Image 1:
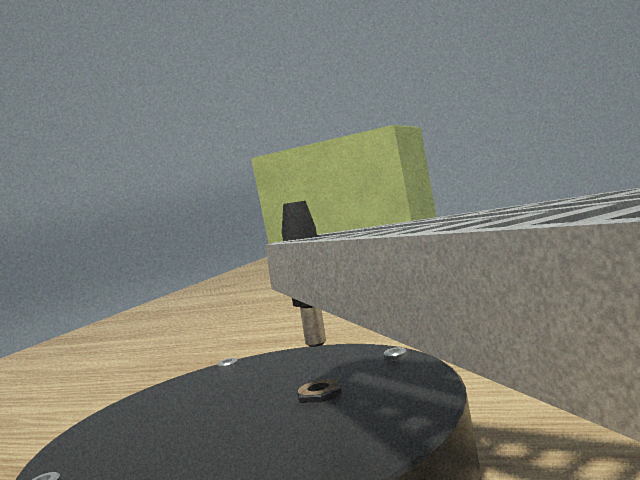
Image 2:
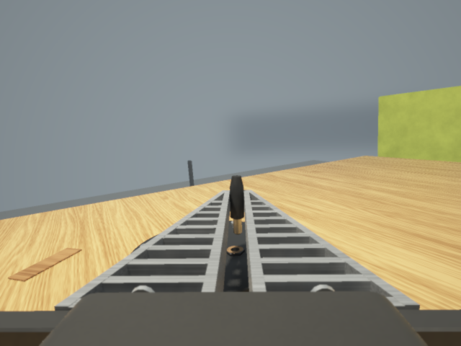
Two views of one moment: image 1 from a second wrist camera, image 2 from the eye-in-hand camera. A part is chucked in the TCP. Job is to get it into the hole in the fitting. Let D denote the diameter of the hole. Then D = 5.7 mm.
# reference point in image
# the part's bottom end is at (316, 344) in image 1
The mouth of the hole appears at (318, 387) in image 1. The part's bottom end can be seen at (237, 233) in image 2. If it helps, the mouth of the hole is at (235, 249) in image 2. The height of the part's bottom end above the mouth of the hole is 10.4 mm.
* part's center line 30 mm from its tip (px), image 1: (298, 229)
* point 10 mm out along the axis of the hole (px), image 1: (310, 349)
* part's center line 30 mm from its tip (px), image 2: (236, 187)
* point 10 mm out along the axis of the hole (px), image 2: (233, 234)
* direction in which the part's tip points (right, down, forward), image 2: [0.02, 0.98, 0.18]
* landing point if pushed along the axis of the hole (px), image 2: (238, 248)
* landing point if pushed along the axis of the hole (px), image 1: (323, 383)
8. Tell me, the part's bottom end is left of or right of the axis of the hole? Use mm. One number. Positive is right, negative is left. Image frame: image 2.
2.4
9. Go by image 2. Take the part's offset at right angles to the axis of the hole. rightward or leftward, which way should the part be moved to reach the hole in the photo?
leftward
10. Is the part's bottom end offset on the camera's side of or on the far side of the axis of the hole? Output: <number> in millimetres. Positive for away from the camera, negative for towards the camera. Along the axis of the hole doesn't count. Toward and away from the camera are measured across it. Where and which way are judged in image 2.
0.6
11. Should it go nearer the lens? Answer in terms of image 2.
Yes
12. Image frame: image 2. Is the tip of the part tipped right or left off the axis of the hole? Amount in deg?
left, 3°
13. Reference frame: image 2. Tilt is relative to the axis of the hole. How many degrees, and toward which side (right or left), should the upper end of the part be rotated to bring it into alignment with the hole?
3° to the left
